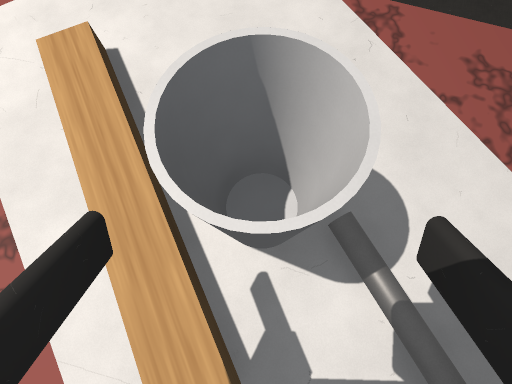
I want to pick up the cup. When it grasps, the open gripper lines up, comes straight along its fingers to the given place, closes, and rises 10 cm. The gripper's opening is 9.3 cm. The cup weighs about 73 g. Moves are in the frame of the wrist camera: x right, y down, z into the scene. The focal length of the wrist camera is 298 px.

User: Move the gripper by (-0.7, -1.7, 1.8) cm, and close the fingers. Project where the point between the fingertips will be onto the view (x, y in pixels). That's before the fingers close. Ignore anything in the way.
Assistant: (242, 183)

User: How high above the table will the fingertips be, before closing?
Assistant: 8.9 cm

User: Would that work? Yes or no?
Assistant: Yes

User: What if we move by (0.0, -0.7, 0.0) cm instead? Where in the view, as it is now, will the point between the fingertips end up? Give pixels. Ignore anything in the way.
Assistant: (263, 213)

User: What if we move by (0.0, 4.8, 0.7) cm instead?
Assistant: (262, 383)
